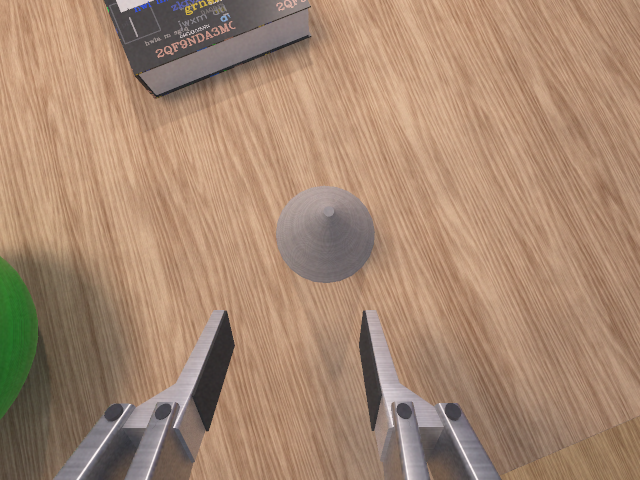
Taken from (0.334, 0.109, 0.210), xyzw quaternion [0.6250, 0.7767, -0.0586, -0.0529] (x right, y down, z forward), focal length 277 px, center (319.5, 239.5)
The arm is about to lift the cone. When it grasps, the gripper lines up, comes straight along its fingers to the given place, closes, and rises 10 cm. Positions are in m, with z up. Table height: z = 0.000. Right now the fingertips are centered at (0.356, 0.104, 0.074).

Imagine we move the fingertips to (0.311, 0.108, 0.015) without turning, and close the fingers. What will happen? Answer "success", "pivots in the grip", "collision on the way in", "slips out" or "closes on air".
slips out

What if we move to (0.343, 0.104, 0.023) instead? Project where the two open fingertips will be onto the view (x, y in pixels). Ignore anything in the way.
(260, 296) and (352, 296)

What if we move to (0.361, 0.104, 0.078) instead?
(225, 341) and (359, 341)

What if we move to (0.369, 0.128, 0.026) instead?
(285, 345) and (381, 345)

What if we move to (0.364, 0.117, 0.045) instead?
(266, 339) and (373, 339)

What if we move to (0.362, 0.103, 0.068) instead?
(229, 338) and (354, 338)

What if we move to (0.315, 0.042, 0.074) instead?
(132, 218) and (254, 218)

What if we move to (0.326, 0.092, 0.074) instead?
(224, 259) and (348, 260)

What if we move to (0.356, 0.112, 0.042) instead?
(262, 322) and (366, 323)
